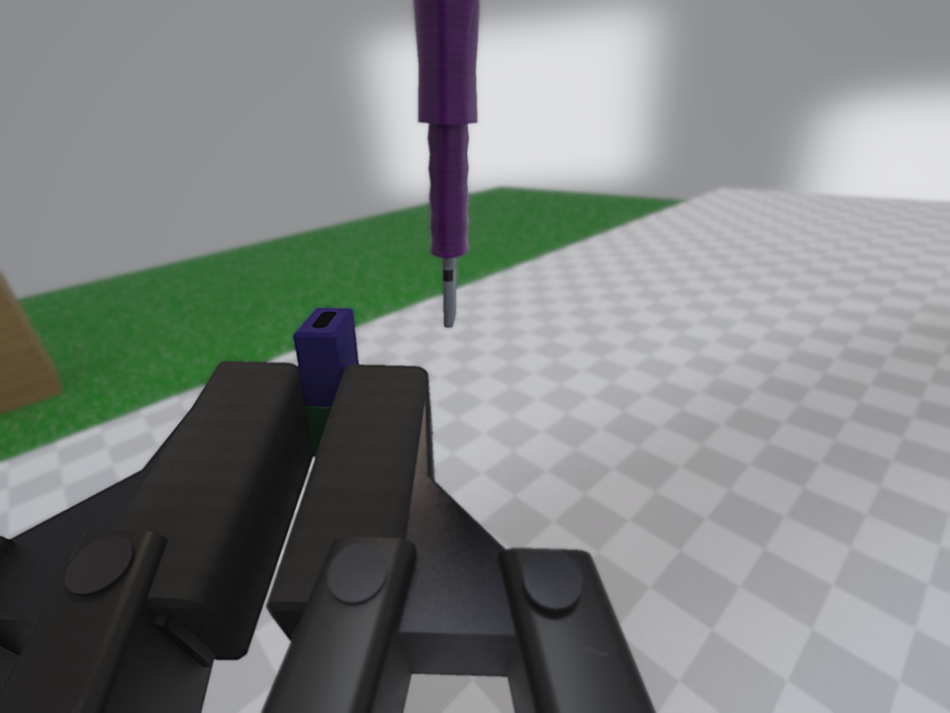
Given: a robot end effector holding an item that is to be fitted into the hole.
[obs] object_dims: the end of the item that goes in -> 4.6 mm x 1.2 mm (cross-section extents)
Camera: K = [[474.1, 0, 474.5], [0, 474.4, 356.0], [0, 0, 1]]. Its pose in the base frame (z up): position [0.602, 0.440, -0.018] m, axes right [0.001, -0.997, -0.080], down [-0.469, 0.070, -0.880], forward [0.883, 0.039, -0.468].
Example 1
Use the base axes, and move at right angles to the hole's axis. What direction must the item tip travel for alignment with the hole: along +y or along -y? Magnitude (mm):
+y, 15.2 mm
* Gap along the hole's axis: 0.1 mm

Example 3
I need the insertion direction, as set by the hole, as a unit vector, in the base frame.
[-0.01, 0.10, -1.00]

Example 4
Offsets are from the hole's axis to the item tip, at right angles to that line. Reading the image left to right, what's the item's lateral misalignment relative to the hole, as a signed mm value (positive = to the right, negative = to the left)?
+15.0 mm

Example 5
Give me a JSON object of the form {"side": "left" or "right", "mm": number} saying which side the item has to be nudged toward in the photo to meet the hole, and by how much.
{"side": "left", "mm": 15.0}

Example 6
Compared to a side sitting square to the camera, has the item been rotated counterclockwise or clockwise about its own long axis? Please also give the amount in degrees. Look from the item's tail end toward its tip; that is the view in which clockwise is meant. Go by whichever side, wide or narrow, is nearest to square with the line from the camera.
Clockwise, 7°
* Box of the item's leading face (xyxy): [443, 313, 456, 328]

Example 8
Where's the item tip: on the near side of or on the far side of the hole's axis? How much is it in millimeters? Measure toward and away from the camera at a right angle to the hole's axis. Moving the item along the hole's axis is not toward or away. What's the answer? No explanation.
Near side, 3.2 mm
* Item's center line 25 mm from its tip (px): (448, 83)
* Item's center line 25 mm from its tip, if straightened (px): (448, 83)
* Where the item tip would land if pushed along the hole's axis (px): (450, 322)
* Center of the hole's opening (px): (324, 319)
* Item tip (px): (450, 321)
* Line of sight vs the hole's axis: 68°
